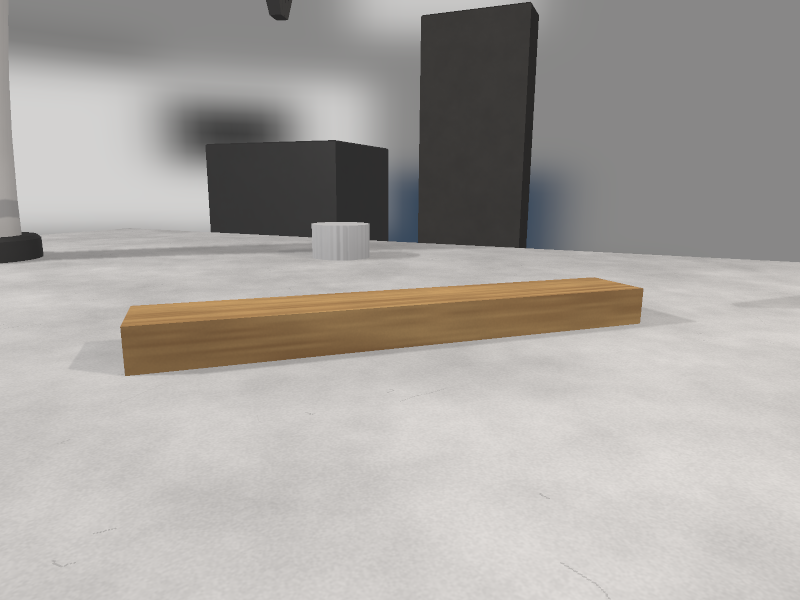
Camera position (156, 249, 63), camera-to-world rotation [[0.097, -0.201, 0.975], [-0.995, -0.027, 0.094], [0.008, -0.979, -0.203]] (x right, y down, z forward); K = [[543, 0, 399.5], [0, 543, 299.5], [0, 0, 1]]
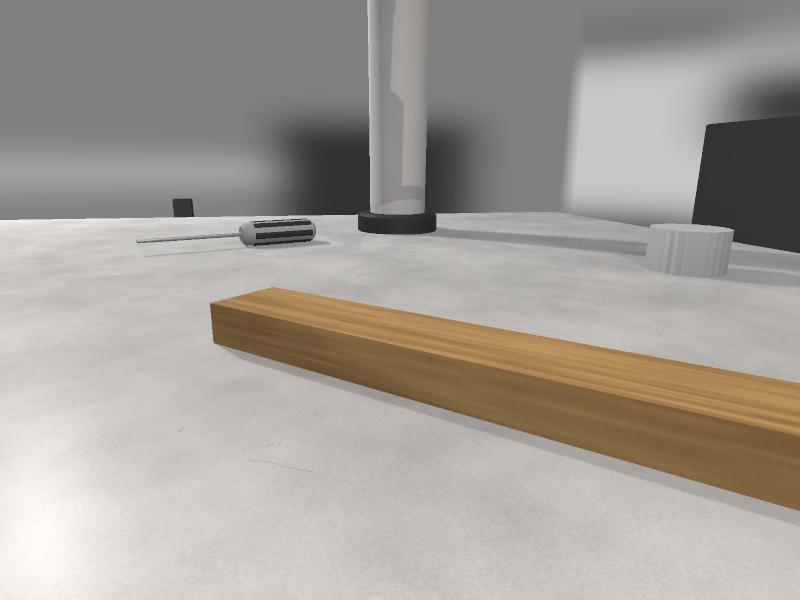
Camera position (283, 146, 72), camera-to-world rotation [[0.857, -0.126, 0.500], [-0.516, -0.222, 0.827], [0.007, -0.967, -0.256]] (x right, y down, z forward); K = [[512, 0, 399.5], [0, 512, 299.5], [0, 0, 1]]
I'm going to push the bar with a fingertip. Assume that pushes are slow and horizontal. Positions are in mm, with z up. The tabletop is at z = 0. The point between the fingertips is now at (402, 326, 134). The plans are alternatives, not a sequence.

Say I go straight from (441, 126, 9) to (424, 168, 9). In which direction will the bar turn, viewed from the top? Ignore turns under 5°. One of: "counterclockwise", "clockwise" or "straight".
straight

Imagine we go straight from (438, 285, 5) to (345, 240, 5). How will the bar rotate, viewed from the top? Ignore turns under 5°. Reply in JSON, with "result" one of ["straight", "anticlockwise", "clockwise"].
{"result": "clockwise"}

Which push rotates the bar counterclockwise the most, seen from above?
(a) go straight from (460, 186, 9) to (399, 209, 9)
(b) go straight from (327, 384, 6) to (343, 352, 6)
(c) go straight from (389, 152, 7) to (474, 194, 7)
(c)

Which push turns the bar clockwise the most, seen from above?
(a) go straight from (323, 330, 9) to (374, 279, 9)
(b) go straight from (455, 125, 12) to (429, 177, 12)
(a)
